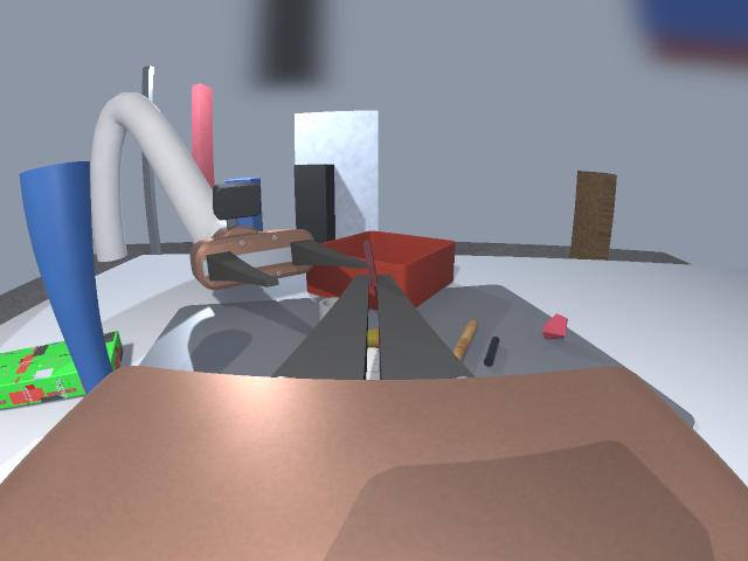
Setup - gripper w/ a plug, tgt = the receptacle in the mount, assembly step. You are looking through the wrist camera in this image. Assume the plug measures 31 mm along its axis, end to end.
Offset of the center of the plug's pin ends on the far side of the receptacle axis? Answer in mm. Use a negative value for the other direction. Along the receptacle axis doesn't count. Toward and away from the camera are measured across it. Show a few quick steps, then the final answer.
Tip at (376, 296), receptacle at (376, 361)
Gap along the axis ≈ 42.0 mm
Pushed straight in, it lands at (376, 363)
Its miss has a component of 2.2 px closer to the camera
Scale that way ≈ 0.87 px/mm
Offset = 2.2 / 0.87 = 2.5 mm
Final answer: -2.5
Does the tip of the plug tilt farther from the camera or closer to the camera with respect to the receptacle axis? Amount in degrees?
1° farther
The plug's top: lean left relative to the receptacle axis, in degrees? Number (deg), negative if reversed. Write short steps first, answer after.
Tip at (376, 296)
30 mm back along its center line: (367, 243)
If it were straight, that would be at (376, 242)
The difference has a component of 9.9 px left
At about 1.94 px/mm, that's 9.9 / 1.94 = 5.1 mm
Its top leans asin(5.1 / 30) = 10° that way, so its tip points right
Final answer: 10
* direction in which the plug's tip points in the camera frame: [0.17, 0.93, 0.31]
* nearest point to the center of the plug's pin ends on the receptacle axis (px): (376, 295)
